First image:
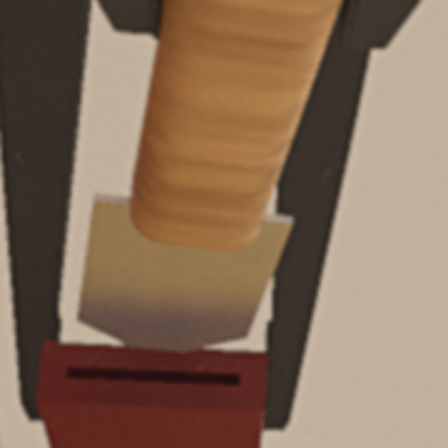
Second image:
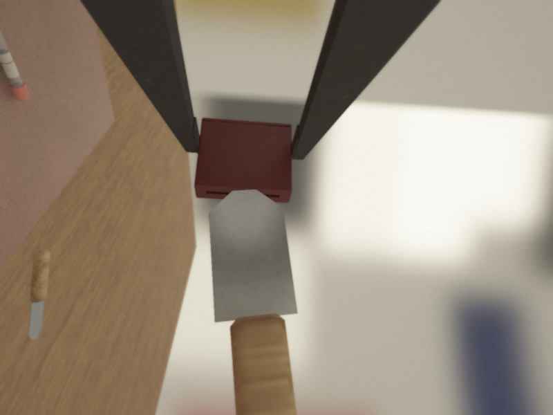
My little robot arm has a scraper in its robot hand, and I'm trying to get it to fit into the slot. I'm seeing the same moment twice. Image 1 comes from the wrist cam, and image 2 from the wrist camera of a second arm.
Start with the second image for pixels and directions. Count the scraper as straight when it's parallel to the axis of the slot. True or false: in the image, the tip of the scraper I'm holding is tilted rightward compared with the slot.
False

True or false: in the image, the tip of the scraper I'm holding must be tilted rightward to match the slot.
True

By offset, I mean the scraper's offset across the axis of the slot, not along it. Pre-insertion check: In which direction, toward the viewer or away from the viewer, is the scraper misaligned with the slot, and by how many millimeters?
Toward the viewer, 4.5 mm

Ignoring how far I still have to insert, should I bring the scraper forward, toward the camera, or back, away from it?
I should bring it back.
